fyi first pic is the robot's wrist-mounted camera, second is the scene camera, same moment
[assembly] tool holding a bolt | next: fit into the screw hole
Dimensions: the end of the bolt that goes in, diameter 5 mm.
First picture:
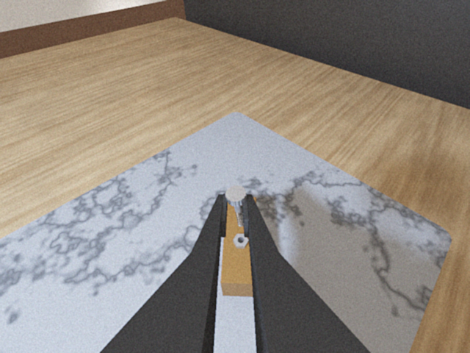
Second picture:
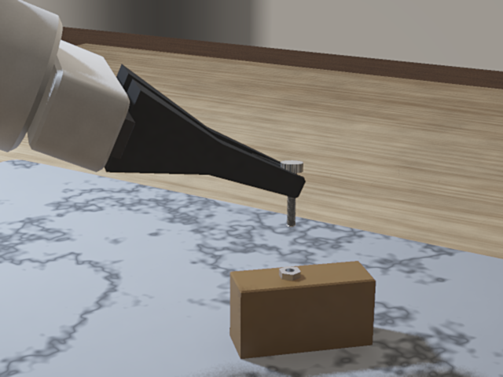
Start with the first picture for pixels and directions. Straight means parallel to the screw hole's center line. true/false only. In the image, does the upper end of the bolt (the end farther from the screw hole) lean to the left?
true
